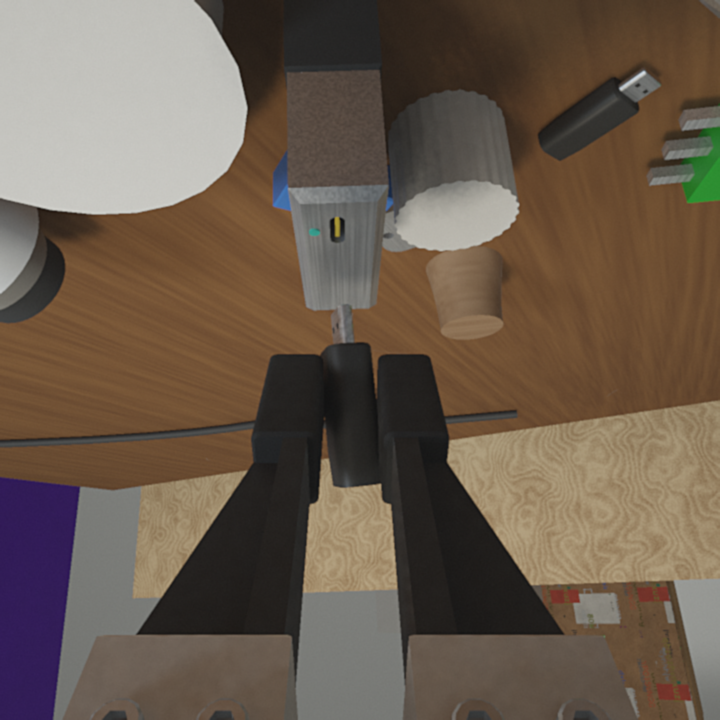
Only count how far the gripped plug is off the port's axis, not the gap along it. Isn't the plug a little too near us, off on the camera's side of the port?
No

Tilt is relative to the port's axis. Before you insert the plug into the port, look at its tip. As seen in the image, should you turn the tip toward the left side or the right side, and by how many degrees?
The right side, 3 degrees

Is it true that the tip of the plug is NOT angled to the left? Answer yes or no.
no

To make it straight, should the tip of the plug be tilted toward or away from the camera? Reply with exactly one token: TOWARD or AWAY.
AWAY

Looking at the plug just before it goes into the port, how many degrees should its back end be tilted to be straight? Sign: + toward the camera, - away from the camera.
+12°
